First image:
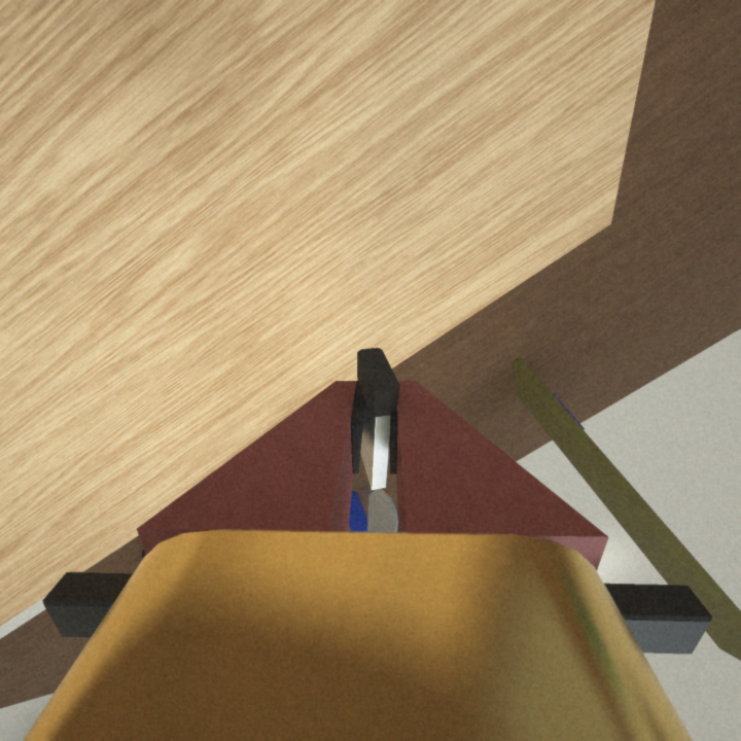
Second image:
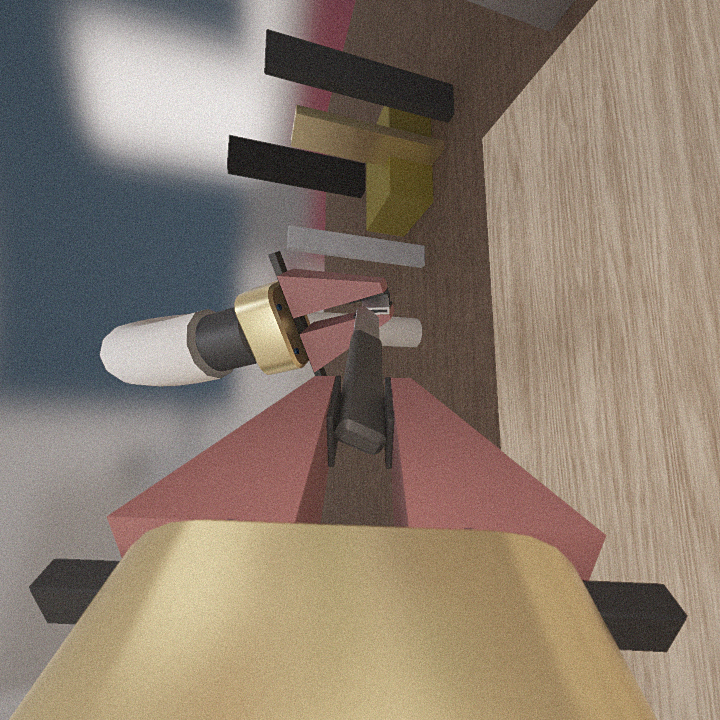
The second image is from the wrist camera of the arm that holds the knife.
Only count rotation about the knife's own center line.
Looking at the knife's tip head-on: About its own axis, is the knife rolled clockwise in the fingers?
no
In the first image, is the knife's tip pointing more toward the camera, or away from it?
toward
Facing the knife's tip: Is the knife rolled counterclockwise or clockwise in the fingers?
counterclockwise
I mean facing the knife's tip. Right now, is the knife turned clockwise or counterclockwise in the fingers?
counterclockwise
